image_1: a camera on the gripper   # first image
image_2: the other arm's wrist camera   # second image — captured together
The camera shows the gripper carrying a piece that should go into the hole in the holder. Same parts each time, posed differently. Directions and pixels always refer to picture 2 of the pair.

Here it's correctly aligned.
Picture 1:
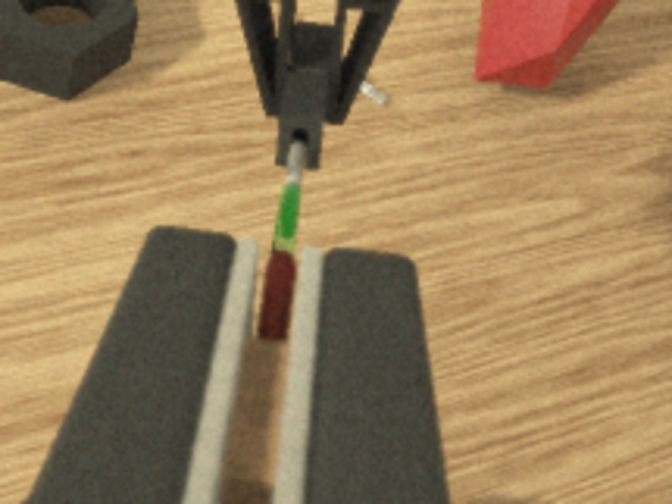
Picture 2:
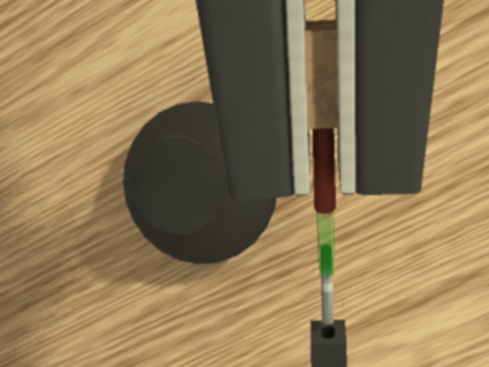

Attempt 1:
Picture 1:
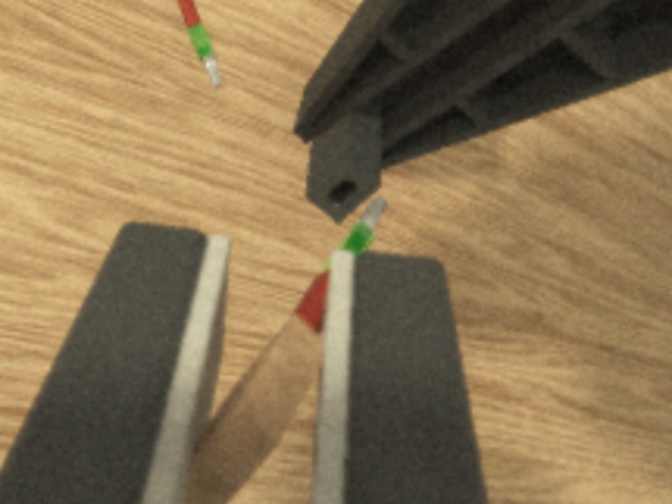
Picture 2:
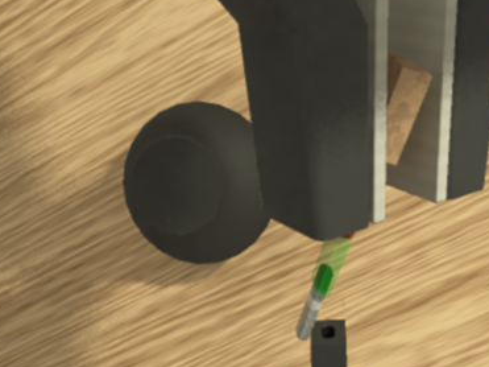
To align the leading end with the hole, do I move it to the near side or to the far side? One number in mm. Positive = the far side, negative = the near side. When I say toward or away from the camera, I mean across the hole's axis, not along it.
1.3
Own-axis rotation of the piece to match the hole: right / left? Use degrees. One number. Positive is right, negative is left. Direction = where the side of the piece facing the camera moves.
-8
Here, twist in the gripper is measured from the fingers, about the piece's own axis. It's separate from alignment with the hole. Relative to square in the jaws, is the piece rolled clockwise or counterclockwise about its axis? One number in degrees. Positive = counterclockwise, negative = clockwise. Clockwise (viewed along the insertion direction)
-31
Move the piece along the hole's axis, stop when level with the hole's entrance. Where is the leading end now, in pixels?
[301, 336]

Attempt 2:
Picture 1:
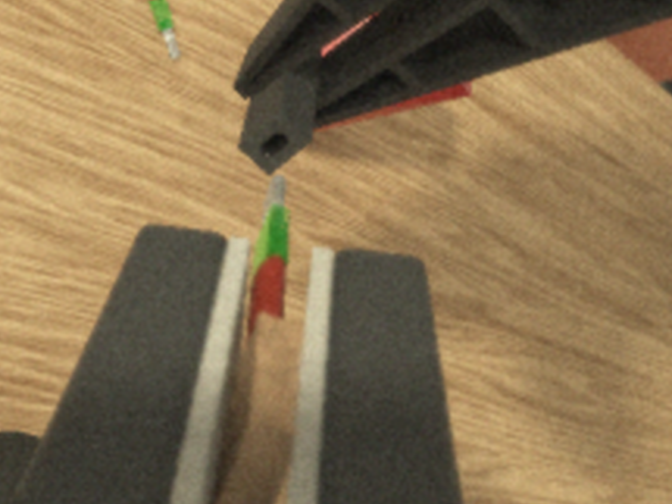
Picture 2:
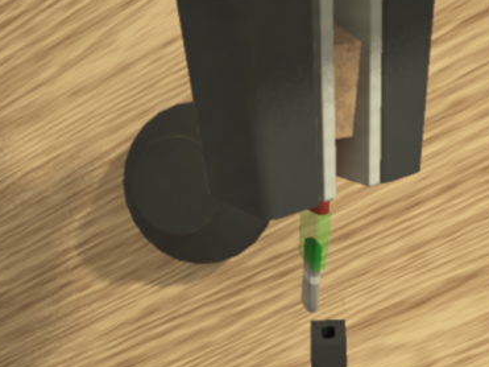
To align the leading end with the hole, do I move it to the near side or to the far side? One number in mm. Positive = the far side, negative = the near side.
-2.1
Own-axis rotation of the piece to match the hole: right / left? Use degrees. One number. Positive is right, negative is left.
-25
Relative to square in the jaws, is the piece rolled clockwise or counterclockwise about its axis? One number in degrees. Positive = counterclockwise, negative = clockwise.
-15
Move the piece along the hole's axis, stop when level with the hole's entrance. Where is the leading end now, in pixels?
[310, 325]

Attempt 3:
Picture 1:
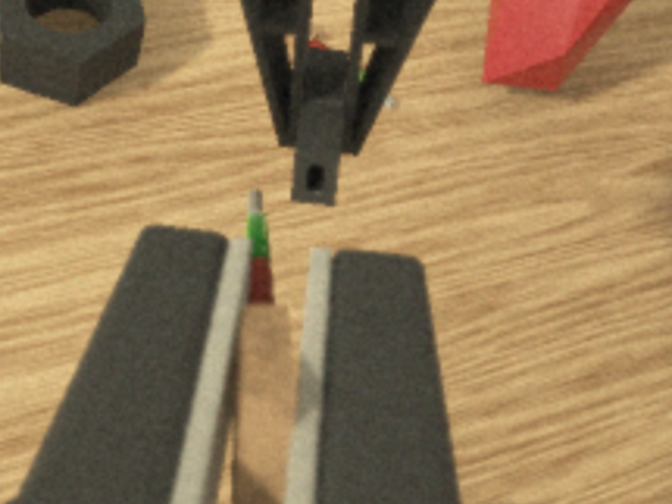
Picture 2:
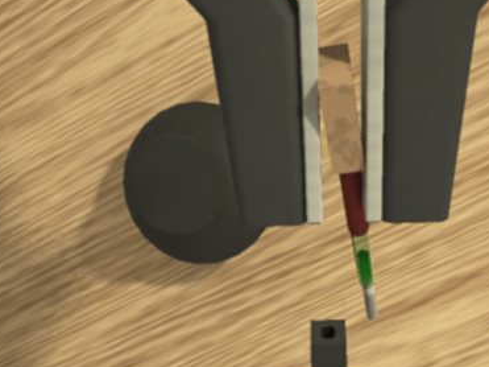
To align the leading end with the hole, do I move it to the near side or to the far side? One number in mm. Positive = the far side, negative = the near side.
-3.7
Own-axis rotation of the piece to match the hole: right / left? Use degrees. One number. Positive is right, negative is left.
0
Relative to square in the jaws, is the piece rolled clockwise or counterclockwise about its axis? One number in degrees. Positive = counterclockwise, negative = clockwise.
1
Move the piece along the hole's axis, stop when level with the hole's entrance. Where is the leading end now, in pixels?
[371, 319]

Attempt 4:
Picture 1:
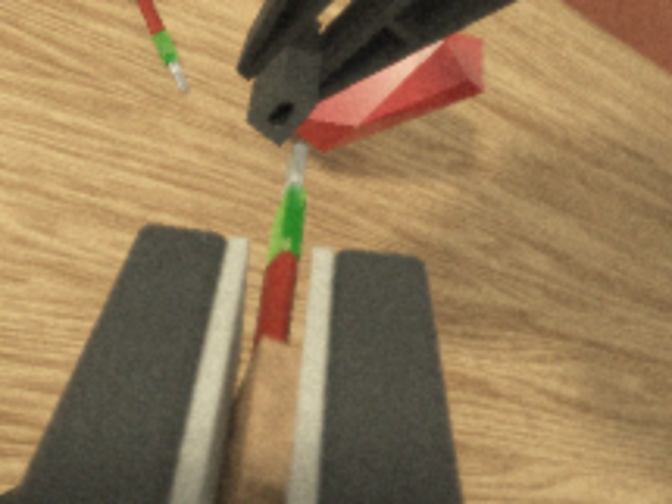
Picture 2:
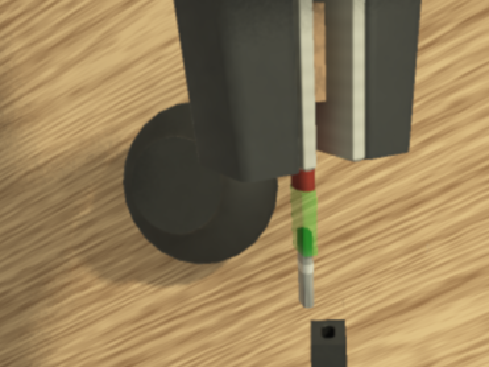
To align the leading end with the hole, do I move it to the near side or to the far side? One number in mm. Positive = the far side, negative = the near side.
-0.5
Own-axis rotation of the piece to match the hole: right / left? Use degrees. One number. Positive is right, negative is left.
-18
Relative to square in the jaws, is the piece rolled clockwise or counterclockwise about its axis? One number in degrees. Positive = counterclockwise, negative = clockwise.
-16
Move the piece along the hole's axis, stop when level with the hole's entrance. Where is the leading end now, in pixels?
[307, 330]

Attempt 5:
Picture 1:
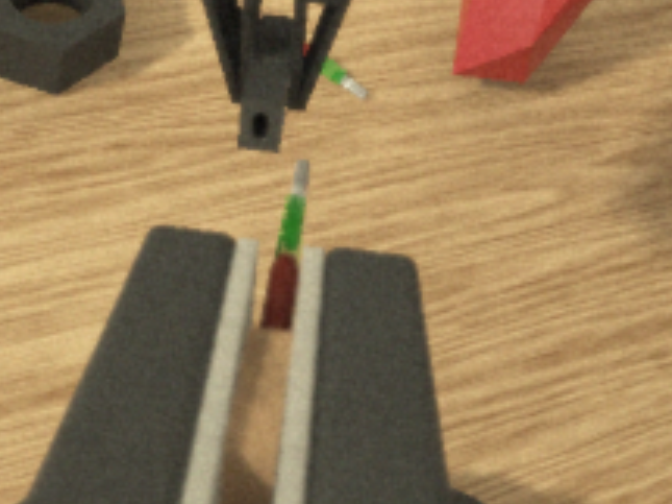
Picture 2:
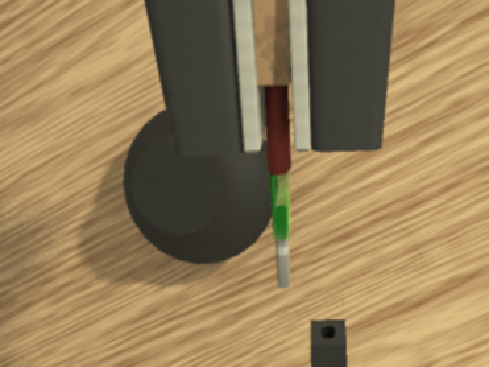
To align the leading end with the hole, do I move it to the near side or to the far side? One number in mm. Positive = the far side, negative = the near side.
1.0
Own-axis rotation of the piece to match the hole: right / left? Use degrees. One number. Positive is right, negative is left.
0
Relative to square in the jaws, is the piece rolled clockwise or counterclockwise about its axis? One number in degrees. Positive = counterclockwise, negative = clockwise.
0
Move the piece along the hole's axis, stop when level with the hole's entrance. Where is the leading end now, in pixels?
[286, 336]
